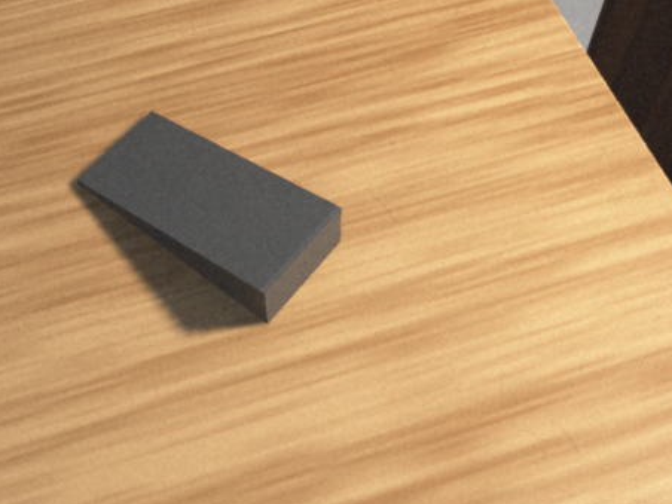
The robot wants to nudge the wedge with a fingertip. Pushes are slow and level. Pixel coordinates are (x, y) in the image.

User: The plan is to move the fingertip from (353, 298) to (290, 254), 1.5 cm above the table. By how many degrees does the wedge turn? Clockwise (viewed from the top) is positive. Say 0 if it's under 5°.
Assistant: 0
